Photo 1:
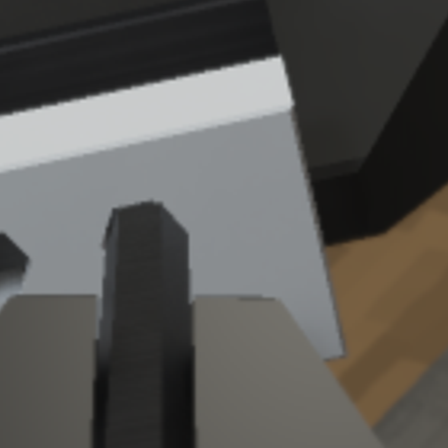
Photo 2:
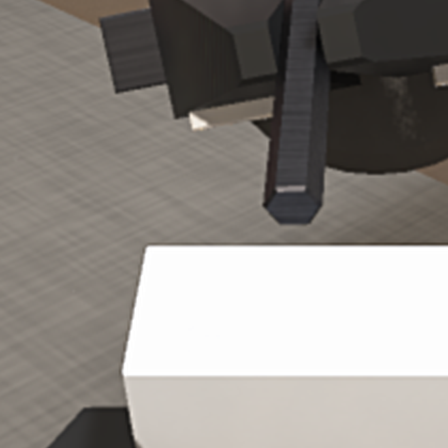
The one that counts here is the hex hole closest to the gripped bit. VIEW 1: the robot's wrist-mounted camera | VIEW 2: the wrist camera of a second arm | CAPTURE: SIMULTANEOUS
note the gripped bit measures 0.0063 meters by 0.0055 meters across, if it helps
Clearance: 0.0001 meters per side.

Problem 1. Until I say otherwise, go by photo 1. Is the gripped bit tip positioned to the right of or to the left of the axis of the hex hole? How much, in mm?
0.5 mm right
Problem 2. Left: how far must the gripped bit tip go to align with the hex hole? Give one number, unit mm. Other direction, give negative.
+0.5
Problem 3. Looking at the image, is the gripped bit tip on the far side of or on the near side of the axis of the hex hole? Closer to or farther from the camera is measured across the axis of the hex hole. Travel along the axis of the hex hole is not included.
near side
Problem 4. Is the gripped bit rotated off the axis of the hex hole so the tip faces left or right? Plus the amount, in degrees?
0°
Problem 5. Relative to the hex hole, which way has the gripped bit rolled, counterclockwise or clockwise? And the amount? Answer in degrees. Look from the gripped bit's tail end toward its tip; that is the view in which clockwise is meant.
2° clockwise
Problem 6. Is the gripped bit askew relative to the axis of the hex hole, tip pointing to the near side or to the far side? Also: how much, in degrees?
0°
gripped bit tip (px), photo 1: (146, 238)
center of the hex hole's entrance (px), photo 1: (140, 237)
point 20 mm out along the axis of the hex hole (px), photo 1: (137, 330)
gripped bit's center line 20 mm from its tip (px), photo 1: (145, 338)
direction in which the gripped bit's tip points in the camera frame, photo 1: [0.01, -0.12, 0.99]
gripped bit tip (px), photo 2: (292, 208)
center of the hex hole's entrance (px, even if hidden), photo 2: (301, 303)
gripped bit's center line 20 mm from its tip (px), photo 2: (301, 90)
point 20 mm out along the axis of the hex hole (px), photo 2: (310, 170)
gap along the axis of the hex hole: 10.4 mm
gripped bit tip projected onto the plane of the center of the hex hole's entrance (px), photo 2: (286, 280)
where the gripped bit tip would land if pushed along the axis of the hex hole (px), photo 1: (147, 196)
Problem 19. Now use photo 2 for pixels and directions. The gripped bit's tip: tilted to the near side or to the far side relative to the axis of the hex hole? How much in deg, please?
0°
